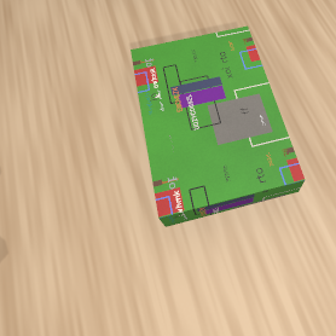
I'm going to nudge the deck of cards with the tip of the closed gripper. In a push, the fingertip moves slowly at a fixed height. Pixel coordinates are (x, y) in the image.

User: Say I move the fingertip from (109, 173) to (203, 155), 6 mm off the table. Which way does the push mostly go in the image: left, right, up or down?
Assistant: right

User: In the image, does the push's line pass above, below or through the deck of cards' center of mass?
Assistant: Below it

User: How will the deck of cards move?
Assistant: It slides, and turns counterclockwise by about 25° (seen from above).
